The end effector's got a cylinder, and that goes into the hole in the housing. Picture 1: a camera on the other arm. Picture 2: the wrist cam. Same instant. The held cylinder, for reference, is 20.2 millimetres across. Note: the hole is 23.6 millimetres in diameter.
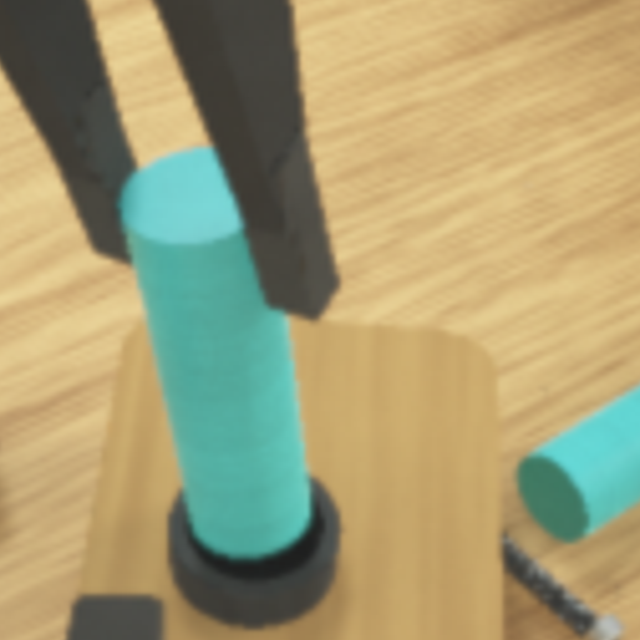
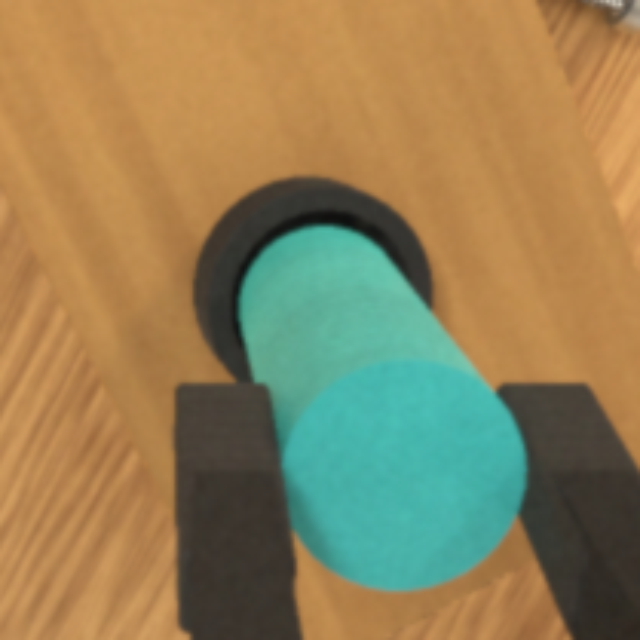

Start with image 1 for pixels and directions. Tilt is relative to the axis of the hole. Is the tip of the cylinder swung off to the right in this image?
Yes.

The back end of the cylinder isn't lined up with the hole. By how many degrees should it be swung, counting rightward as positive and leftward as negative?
+8°

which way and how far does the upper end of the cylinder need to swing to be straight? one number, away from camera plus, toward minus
-4°

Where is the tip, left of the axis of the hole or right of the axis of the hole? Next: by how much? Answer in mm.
left, 1 mm

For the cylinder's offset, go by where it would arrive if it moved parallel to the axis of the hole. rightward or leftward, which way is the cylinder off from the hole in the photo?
leftward
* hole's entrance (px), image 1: (254, 523)
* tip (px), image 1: (250, 509)
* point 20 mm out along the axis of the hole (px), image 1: (258, 448)
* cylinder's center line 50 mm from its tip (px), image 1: (209, 276)
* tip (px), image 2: (321, 307)
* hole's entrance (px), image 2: (322, 302)
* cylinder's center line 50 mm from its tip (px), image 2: (379, 427)
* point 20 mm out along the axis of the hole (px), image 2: (368, 338)
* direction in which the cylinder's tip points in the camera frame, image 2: [0.00, -0.26, 0.97]
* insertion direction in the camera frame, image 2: [-0.16, -0.24, 0.96]
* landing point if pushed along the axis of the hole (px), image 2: (314, 302)
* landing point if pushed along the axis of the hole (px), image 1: (249, 520)

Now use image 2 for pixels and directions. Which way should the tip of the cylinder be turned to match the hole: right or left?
Left

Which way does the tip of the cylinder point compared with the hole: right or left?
Right
